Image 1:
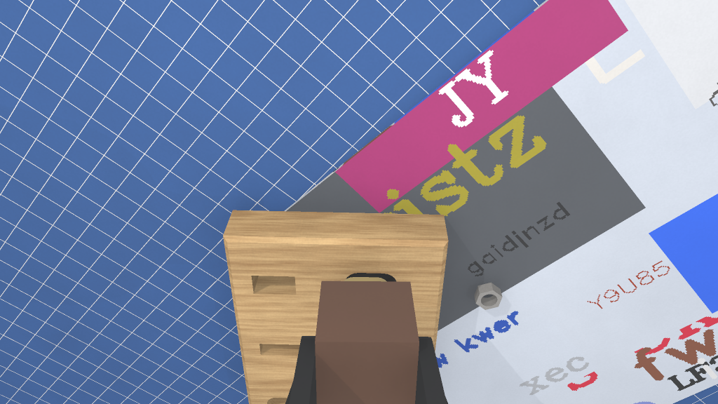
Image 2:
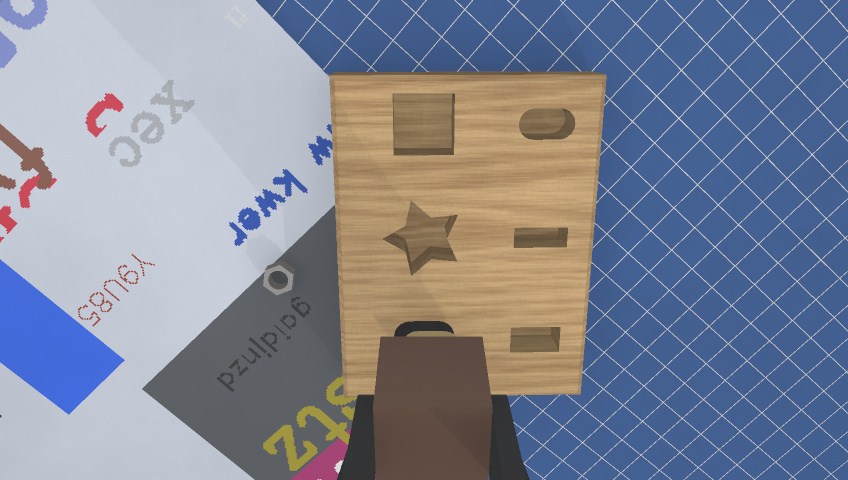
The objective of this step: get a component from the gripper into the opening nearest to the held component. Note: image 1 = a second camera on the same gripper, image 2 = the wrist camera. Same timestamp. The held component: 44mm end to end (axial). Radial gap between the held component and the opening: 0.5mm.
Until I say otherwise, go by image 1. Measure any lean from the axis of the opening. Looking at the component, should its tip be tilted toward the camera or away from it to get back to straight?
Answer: toward

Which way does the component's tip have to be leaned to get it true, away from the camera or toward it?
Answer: Toward

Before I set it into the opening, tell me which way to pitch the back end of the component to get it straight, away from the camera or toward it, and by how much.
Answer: Away from the camera by 8°

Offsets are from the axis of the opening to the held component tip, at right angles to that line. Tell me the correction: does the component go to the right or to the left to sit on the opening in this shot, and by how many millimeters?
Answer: To the right, 2.1 millimeters

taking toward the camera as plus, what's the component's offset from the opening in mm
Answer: +0.8 mm

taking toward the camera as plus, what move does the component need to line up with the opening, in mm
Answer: -0.8 mm

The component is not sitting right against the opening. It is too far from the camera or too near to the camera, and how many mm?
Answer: Too near to the camera, by 0.8 mm.
